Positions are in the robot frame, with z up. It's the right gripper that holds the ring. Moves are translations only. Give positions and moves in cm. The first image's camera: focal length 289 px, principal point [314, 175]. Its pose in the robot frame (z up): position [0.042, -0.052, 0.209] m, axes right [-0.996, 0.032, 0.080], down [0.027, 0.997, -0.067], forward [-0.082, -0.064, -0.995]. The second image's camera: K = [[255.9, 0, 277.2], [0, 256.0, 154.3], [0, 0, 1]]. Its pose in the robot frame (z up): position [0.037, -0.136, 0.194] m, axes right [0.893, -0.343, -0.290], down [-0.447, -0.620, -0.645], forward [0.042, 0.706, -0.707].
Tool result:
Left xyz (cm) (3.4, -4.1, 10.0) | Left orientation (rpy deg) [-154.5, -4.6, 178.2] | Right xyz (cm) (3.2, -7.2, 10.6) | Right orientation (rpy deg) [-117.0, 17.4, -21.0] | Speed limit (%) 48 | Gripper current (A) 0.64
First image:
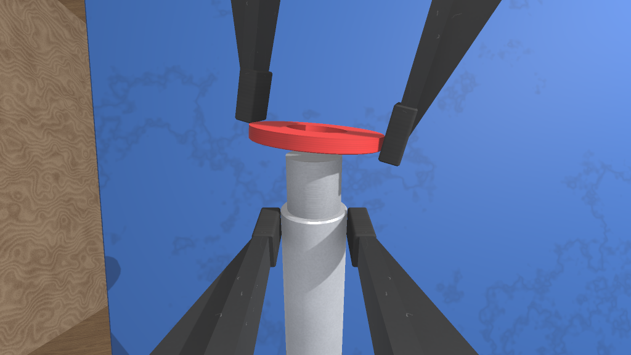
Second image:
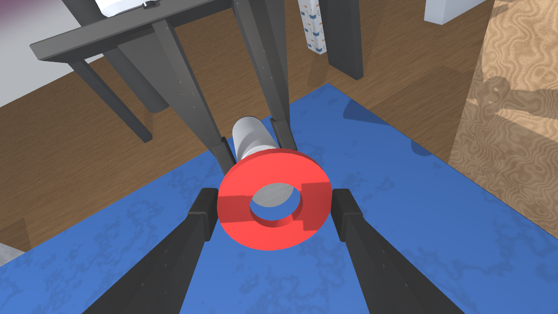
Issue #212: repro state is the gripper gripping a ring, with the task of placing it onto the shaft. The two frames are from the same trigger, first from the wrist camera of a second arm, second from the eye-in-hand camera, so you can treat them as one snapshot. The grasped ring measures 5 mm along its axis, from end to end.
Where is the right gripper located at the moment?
(3.2, -7.2, 10.6)
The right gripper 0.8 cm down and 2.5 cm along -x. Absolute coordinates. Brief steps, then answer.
Now at (3.2, -7.2, 10.6)
Move by (-2.5, 0.0, -0.8)
x: 3.2 - 2.5 = 0.7
y: -7.2 + 0.0 = -7.2
z: 10.6 - 0.8 = 9.8
=> (0.7, -7.2, 9.8)
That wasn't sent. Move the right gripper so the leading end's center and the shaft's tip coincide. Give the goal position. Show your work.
Now at (3.2, -7.2, 10.6)
Move by (0.1, 0.5, 0.2)
x: 3.2 + 0.1 = 3.3
y: -7.2 + 0.5 = -6.7
z: 10.6 + 0.2 = 10.8
=> (3.3, -6.7, 10.8)
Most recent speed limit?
48%
